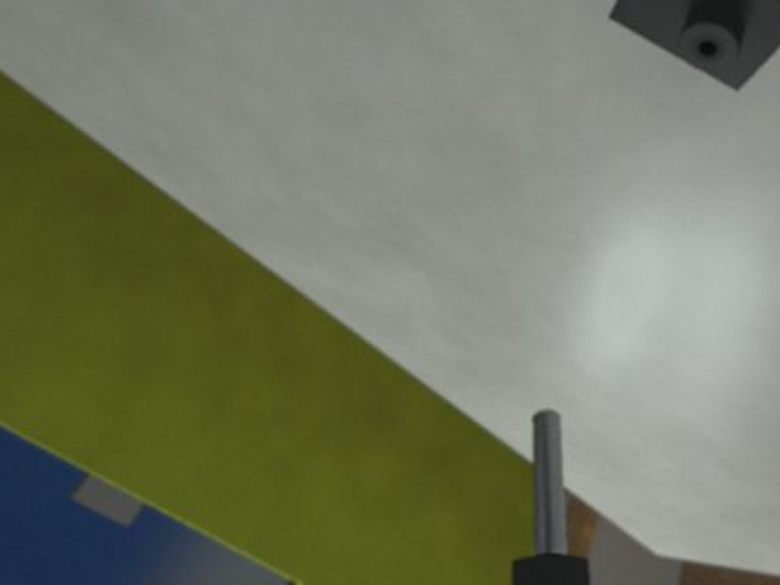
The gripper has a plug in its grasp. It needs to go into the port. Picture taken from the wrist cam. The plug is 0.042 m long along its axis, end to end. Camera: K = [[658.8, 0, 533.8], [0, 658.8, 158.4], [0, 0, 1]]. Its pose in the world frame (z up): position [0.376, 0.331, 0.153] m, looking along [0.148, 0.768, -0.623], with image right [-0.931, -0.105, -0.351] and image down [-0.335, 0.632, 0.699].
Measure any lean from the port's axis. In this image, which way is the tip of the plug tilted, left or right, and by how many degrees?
Left, 22 degrees

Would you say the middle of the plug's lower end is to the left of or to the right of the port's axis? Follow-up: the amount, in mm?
6.2 mm left

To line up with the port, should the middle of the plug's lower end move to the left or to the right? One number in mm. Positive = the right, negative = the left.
6.2

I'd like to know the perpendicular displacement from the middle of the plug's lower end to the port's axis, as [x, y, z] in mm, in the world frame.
[-6.2, -0.2, 0.0]

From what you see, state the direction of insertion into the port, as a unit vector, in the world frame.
[0.00, 0.00, -1.00]

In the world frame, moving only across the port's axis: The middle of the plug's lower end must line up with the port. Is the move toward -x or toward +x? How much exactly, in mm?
6.2 mm -x

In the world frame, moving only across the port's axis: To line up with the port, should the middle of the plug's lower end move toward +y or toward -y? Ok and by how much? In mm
0.2 mm -y
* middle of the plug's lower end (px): (546, 412)
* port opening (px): (707, 48)
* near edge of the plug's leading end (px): (547, 408)
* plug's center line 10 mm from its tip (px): (548, 490)
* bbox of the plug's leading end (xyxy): [536, 408, 556, 415]
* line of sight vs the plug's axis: 71 degrees
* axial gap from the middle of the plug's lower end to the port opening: 88.4 mm
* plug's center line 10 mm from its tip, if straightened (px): (520, 484)
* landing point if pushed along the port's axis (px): (680, 40)
